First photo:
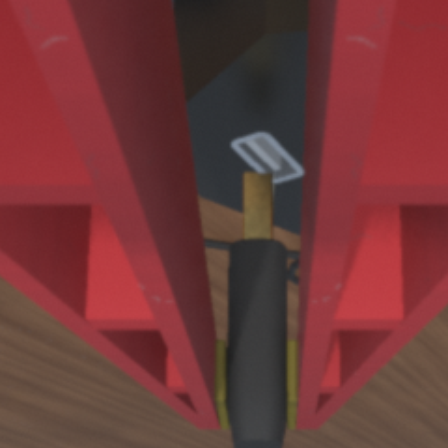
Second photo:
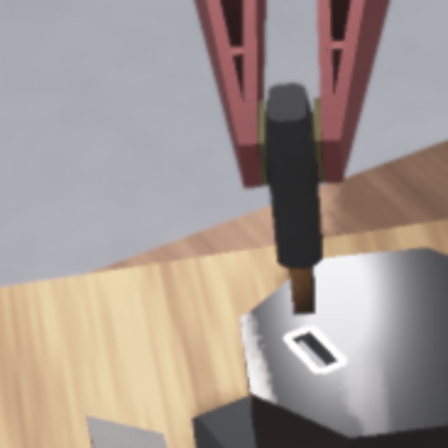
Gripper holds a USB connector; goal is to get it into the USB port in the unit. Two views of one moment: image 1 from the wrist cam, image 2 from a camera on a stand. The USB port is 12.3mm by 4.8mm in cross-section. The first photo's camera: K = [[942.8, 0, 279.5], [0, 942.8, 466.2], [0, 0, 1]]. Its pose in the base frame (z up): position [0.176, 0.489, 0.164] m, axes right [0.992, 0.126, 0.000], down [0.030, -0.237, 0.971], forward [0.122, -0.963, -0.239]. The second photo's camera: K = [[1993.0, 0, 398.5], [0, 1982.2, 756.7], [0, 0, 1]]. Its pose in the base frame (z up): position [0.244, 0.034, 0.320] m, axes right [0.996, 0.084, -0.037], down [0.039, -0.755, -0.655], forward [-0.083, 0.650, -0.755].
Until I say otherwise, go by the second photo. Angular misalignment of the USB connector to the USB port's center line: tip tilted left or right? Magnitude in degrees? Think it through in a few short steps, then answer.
Tip at [304, 297]
30 mm back along its center line: [292, 163]
If it were straight, that would be at [292, 163]
The difference has a component of 0.0 px right
At about 5.42 px/mm, that's 0.0 / 5.42 = 0.0 mm
Its rear end leans asin(0.0 / 30) = 0° that way
=> 0°

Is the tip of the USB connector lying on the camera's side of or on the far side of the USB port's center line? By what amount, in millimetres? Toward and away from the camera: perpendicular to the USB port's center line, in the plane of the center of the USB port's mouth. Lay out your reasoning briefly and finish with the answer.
The second photo: tip at [304, 297], USB port at [315, 349]
The first photo: tip at [259, 191], USB port at [268, 158]
Let g be the gap along the axis, d the offset away from the second photo's camera, and s the offset to the right in the second photo
s ≈ -1.2 mm
In the second photo it looks 10.3 mm out along the axis: 0.8 g + 0.61 d = 10.3
In the first photo it looks 5.0 mm out along the axis: 0.85 g - 0.53 d - 0.03 s = 5.0
Solving: g = 9.0 mm, d = 5.1 mm
=> far side, 5.1 mm

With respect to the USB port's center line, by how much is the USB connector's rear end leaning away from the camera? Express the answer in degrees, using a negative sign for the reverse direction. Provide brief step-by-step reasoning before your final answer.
Tip at [304, 297]
30 mm back along its center line: [292, 163]
If it were straight, that would be at [292, 163]
The difference has a component of 0.0 px towards the camera
At about 3.0 px/mm, that's 0.0 / 3.0 = 0.0 mm
Its rear end leans asin(0.0 / 30) = 0° that way
=> 0

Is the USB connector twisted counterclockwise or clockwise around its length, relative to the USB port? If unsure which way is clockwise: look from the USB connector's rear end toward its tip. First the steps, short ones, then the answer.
Across its tip, its midline runs from [292, 298] to [315, 296]
Matched to the USB port, that would run from [294, 301] to [314, 293]
So it's rolled about 29° clockwise
=> clockwise

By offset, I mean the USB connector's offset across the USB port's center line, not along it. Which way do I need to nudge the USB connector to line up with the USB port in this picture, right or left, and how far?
Right, 1.2 mm

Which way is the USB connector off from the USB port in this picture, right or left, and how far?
Left, 1.2 mm

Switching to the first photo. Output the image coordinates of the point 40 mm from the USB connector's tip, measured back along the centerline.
[257, 434]

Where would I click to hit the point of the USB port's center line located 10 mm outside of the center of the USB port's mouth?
[268, 213]

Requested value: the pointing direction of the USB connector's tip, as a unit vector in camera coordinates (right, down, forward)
[0.00, -0.97, 0.24]

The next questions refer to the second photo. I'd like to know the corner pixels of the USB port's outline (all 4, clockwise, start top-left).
[289, 338], [310, 329], [341, 361], [320, 370]

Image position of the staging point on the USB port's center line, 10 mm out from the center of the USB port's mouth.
[311, 308]

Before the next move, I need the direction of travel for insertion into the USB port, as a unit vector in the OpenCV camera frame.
[0.04, 0.65, 0.76]

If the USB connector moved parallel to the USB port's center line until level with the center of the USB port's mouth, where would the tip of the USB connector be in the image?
[307, 334]

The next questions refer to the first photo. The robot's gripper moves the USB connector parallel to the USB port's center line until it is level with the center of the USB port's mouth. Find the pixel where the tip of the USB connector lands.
[259, 141]

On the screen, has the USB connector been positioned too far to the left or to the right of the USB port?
It has been positioned too far to the left.

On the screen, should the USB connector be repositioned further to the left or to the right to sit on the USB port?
It should be repositioned further to the right.
